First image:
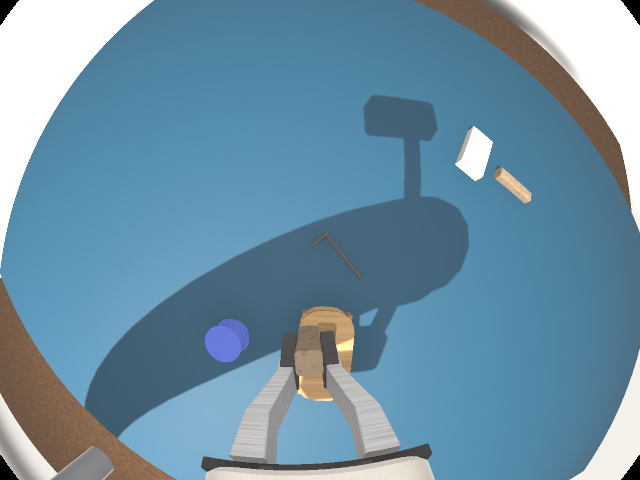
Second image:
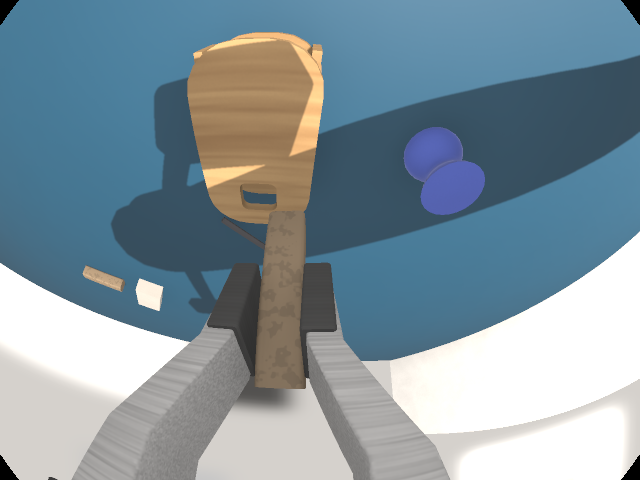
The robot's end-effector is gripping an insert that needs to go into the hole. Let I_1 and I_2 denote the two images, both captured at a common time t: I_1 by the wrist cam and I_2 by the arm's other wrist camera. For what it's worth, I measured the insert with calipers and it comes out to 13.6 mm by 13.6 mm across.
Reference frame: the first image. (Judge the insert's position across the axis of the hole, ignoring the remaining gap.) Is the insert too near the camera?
Yes
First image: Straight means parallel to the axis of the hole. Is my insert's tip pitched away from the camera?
Yes.
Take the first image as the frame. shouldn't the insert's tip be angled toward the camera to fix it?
yes
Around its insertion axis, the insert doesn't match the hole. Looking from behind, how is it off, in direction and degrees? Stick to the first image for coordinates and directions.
Counter-clockwise by 7.1°
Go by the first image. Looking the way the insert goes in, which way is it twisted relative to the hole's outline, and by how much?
Counterclockwise, 7.1°
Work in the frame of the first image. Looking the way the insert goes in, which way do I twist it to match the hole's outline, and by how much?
Clockwise, 7.1°
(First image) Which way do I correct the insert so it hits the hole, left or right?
right
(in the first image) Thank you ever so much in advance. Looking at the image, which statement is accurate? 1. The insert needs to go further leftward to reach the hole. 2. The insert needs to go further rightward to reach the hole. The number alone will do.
2
